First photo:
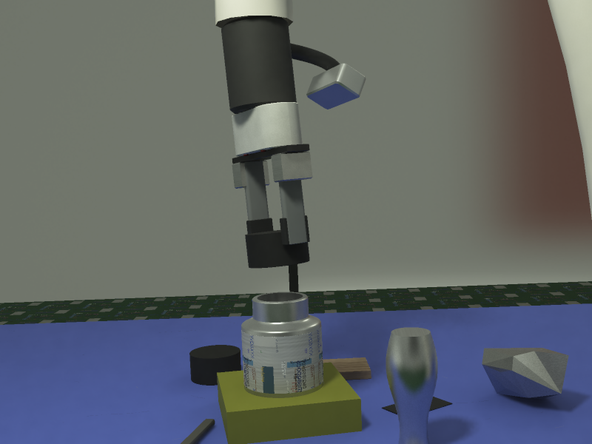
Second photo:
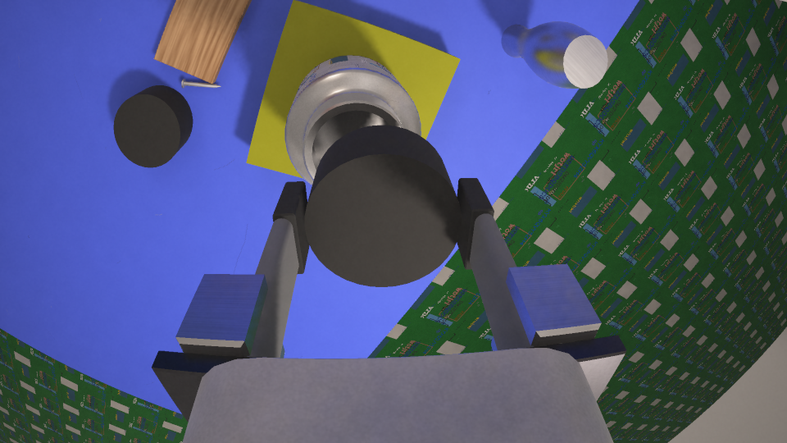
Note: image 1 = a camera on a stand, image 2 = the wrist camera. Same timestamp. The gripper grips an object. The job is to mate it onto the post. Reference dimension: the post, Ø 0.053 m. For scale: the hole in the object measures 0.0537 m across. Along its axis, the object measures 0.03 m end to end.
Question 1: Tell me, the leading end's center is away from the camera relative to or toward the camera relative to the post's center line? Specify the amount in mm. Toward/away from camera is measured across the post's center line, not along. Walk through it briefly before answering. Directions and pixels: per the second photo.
The second photo: leading end at (381, 188), post at (356, 152)
The first photo: leading end at (279, 263), post at (279, 297)
Let g be the gap along the axis, d the offset away from the second photo's camera, and s the offset to the right in the second photo
s ≈ 8.1 mm
In the second photo it looks 16.7 mm out along the axis: 0.36 g + 0.93 d - 0.05 s = 16.7
In the first photo it looks 30.5 mm out along the axis: 0.98 g - 0.12 d - 0.15 s = 30.5
Solving: g = 33.0 mm, d = 5.6 mm
Final answer: Away, 5.6 mm
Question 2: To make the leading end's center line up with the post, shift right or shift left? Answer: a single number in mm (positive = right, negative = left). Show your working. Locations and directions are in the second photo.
Leading end at (381, 188), post at (356, 152)
Gap along the axis ≈ 33.0 mm
Pushed straight on, it lands at (374, 159)
Its miss has a component of 16.3 px right
Scale that way ≈ 2.02 px/mm
Offset = 16.3 / 2.02 = 8.1 mm
Final answer: -8.1
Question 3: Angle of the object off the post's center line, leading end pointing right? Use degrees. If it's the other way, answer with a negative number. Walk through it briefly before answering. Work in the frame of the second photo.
Leading end at (381, 188)
30 mm back along its center line: (383, 227)
If it were straight, that would be at (390, 225)
The difference has a component of 7.7 px left
At about 2.77 px/mm, that's 7.7 / 2.77 = 2.8 mm
Its rear end leans asin(2.8 / 30) = 5° that way, so its leading end points right
Final answer: 5
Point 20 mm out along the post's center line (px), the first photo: (279, 276)
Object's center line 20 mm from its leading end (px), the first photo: (276, 242)
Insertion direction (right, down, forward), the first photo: [0.04, 0.99, 0.09]
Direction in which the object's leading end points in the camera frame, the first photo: [0.11, 0.99, 0.03]
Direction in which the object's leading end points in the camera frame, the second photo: [-0.05, -0.53, 0.85]
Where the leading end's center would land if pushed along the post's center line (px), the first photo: (280, 299)
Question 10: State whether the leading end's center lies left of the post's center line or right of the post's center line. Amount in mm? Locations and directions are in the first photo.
Right, 0.7 mm
